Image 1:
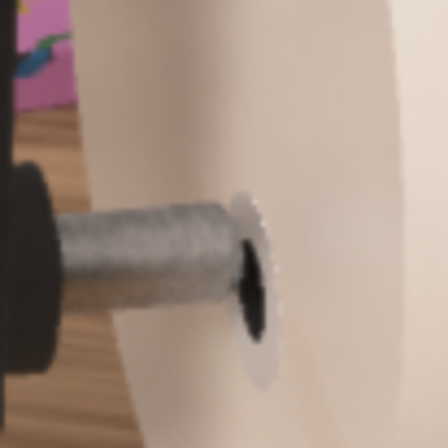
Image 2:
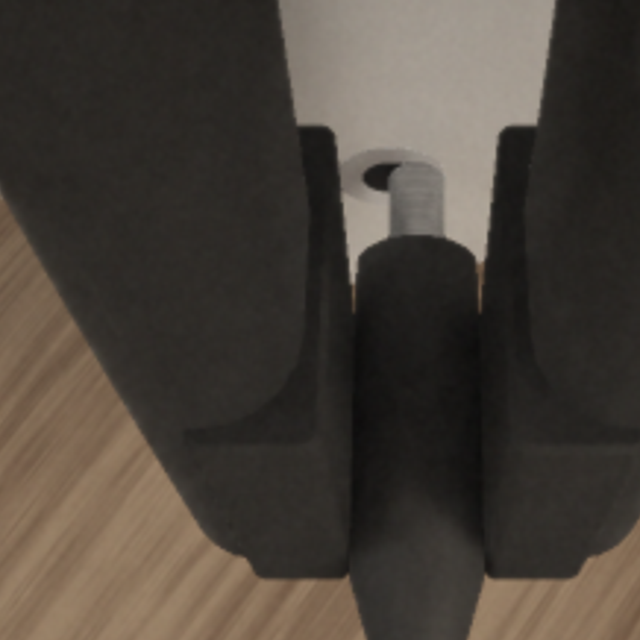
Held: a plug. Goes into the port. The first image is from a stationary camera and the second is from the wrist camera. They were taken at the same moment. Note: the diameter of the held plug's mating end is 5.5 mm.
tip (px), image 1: (233, 250)
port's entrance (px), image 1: (251, 290)
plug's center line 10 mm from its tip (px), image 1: (54, 265)
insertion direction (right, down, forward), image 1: [0.91, -0.07, 0.41]
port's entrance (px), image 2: (391, 177)
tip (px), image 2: (416, 172)
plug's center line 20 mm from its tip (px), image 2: (416, 351)
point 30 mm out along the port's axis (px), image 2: (390, 453)
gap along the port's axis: 1.9 mm
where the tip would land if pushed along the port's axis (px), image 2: (416, 157)
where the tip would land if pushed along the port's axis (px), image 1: (265, 245)

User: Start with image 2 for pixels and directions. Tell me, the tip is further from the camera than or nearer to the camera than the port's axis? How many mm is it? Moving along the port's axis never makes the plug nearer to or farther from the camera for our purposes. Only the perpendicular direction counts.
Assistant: 3.9 mm nearer

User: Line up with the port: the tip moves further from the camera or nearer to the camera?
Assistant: further

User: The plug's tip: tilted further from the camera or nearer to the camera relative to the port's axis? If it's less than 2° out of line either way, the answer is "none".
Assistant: further

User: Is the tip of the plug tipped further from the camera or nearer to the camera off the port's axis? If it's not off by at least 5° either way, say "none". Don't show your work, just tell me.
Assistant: none

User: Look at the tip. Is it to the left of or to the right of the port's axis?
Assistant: right

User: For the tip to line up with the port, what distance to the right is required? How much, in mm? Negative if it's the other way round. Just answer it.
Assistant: -2.6
